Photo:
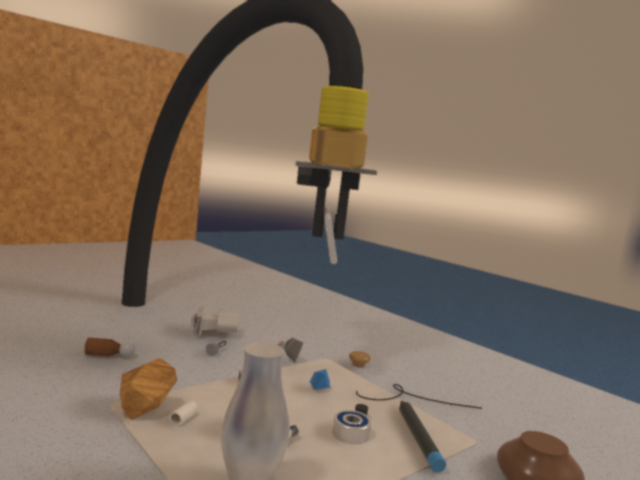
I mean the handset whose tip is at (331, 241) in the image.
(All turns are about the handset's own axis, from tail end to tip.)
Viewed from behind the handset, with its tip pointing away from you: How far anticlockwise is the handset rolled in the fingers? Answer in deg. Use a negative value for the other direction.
-15
